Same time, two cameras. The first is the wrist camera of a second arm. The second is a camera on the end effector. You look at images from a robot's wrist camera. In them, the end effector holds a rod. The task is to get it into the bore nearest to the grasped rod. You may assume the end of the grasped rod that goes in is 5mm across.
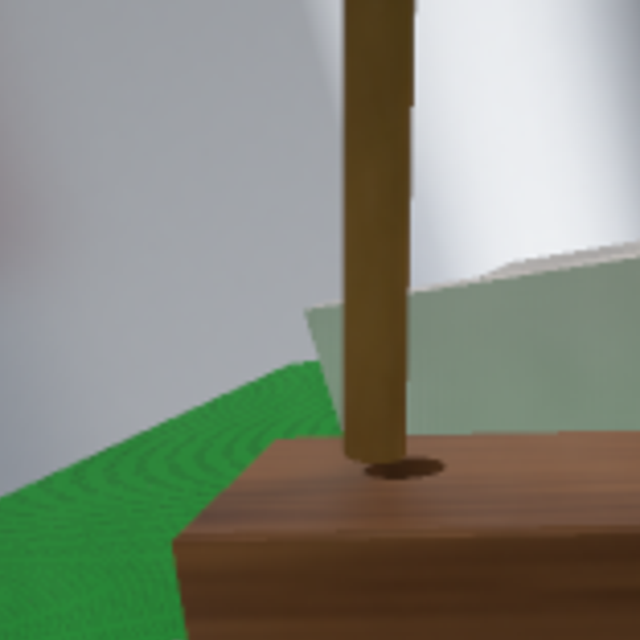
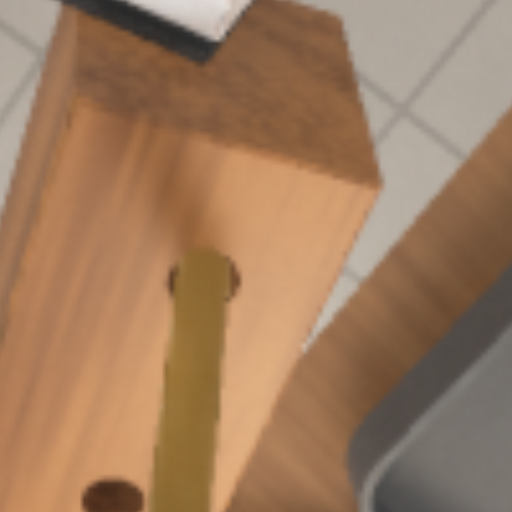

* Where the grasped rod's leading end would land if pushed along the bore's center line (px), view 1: (376, 471)
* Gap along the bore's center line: 1.5 mm
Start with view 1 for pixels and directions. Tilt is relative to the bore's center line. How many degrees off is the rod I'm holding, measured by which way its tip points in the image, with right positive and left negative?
-6°
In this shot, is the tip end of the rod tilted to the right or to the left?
It's tilted to the left.
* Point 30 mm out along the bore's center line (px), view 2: (219, 497)
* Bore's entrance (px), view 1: (404, 468)
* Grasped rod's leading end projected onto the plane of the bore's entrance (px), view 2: (203, 260)
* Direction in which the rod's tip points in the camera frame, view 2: [0.11, -0.75, 0.65]
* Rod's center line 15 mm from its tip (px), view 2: (192, 380)
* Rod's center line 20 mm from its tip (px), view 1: (377, 192)
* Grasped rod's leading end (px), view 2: (203, 269)
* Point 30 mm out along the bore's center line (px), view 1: (370, 61)
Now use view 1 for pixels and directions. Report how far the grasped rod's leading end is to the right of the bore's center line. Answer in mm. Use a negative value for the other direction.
-2.3
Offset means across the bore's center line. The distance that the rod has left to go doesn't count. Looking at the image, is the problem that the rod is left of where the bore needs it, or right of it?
It's left of it.
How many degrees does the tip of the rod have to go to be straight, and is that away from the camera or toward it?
5°, toward the camera
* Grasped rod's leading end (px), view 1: (374, 453)
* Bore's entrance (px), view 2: (203, 282)
